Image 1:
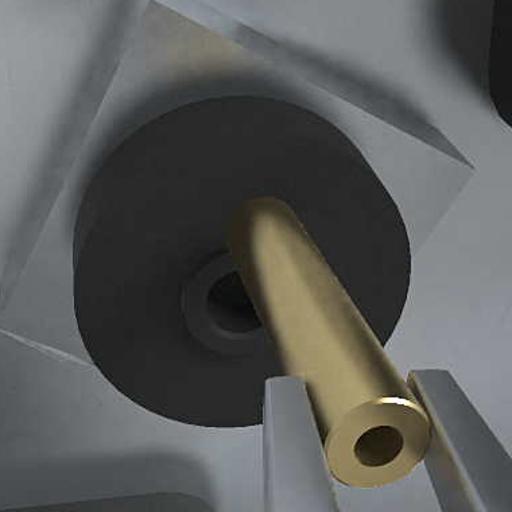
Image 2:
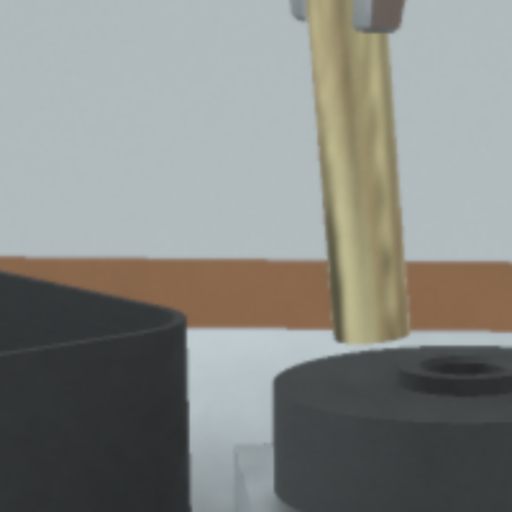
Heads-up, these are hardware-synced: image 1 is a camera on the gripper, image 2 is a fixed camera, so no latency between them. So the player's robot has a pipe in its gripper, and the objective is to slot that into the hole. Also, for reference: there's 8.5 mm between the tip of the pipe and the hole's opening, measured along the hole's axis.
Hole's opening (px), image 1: (243, 304)
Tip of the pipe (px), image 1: (261, 232)
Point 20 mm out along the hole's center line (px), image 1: (258, 351)
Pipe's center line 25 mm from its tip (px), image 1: (289, 283)
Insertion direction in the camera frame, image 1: [-0.11, -0.59, 0.80]
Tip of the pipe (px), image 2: (372, 336)
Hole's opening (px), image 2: (465, 365)
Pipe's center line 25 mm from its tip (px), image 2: (362, 216)
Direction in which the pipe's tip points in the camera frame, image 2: [0.07, 0.95, 0.31]
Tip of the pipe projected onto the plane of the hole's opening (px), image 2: (372, 376)
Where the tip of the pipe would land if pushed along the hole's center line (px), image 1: (254, 215)
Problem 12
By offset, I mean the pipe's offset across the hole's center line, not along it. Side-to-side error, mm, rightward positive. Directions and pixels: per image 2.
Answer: -19.9 mm
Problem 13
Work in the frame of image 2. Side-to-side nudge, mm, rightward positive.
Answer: 19.9 mm
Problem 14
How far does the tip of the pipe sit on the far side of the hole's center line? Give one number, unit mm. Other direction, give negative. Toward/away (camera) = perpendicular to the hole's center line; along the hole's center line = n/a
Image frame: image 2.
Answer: -12.1
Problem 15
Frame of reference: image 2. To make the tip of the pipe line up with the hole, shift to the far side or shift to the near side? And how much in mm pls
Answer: 12.1 mm to the far side
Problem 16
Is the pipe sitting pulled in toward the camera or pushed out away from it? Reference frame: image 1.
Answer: Pulled in toward the camera, 21.4 mm.
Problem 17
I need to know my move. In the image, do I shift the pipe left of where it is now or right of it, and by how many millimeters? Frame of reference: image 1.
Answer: Left of it, 9.1 mm
